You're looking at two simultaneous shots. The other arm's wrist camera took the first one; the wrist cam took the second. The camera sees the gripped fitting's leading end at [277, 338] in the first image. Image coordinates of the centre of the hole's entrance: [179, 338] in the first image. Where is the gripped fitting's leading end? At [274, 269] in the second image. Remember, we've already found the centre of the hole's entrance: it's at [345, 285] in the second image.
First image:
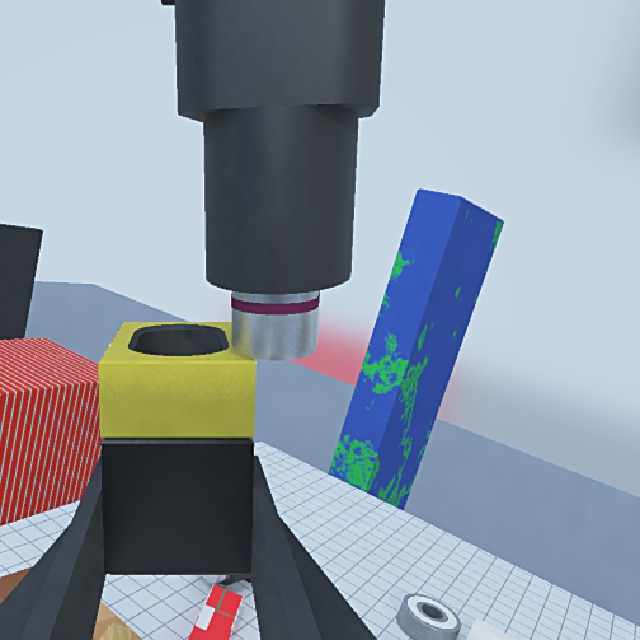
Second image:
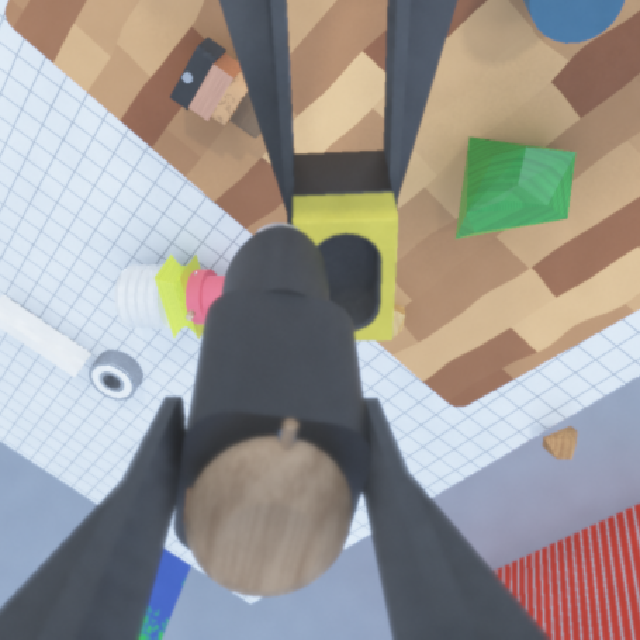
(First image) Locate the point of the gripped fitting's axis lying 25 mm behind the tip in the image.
[279, 196]
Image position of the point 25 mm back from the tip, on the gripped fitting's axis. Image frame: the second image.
[273, 327]
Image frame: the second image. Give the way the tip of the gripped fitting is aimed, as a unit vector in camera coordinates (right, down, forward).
[0.01, -0.52, 0.86]
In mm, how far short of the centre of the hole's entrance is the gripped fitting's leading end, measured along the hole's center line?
1.2 mm
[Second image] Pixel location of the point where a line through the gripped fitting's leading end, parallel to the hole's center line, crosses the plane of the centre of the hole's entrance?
[275, 266]
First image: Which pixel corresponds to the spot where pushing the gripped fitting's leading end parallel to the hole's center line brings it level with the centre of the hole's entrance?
[277, 345]
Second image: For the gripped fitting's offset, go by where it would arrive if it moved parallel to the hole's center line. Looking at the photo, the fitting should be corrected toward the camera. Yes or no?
No
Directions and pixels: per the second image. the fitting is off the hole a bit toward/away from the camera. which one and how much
toward, 6.3 mm
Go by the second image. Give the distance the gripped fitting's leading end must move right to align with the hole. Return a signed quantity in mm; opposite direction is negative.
+18.1
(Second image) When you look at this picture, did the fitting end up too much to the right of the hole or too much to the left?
left
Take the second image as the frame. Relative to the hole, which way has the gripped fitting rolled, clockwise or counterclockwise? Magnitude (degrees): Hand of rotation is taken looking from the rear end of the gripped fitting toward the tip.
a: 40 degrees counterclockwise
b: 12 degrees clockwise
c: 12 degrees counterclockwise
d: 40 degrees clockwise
b
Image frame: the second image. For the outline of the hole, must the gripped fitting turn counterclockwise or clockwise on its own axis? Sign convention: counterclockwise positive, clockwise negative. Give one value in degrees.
+12
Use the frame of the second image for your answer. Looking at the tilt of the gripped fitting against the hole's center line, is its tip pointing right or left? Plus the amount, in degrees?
1 degree left
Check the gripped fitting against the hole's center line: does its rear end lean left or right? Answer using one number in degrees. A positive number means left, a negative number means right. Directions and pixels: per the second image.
-1
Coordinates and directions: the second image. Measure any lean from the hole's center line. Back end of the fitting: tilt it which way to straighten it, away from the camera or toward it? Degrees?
Away from the camera, 4°
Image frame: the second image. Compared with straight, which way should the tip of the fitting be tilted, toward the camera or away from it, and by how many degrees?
Toward the camera, 4°
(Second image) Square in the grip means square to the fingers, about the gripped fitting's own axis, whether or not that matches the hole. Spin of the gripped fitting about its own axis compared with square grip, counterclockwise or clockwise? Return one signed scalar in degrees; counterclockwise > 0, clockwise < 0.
-9
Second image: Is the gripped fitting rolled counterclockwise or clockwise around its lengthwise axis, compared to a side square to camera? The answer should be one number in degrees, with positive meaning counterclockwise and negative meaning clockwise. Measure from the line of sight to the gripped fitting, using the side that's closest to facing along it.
-8
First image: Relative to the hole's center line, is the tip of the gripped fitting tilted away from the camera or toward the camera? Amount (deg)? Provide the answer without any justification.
4 degrees away
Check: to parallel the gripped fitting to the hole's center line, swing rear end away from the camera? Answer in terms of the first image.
yes
